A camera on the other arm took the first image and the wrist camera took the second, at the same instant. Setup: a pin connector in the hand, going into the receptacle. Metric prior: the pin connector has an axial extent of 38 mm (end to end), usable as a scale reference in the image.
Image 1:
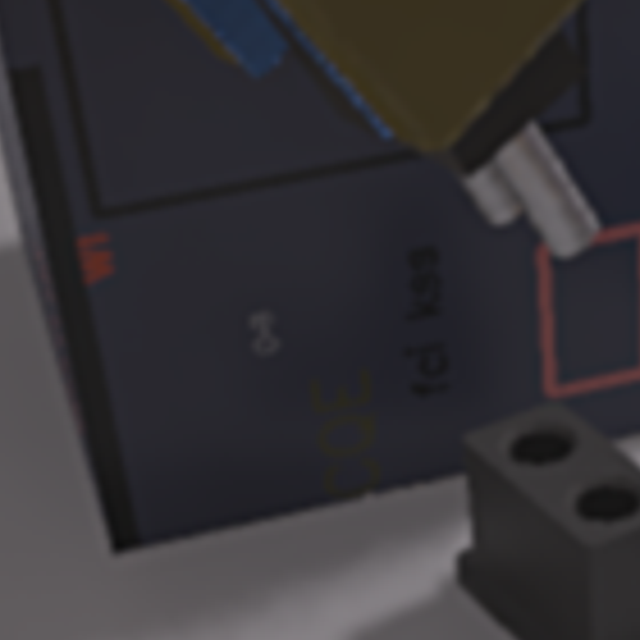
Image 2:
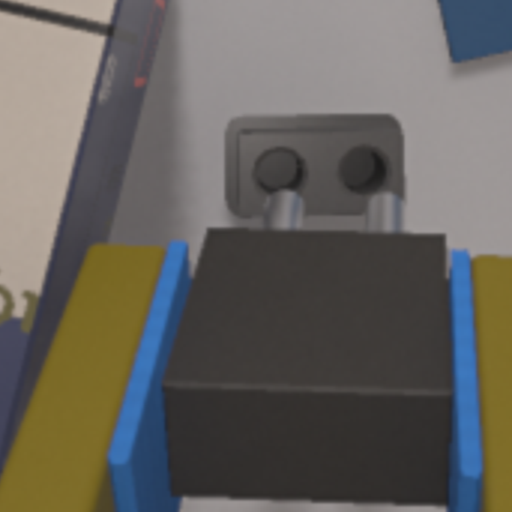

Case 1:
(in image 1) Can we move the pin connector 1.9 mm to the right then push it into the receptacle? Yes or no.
No. Swing the pin connector's rear end 27 deg to the right and 6 deg further from the camera, pivoting on its tip. Then make that move, and slide it straight in.
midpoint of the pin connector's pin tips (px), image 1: (540, 221)
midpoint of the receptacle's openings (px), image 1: (572, 470)
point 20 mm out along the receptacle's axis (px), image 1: (563, 287)
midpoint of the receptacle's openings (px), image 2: (322, 173)
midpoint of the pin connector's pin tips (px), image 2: (335, 208)
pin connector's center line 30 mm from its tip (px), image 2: (315, 381)
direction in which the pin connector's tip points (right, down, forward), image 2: [0.04, -0.37, 0.93]
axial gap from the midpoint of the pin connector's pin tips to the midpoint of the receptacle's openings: 26.9 mm
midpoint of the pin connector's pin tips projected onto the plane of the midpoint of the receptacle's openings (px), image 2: (317, 186)
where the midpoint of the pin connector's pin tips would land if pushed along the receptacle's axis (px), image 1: (553, 472)
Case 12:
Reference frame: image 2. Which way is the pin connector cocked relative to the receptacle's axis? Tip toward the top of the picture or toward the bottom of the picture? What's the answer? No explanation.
up
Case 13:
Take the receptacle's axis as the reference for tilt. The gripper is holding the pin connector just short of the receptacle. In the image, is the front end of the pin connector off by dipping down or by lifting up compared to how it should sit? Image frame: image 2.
up
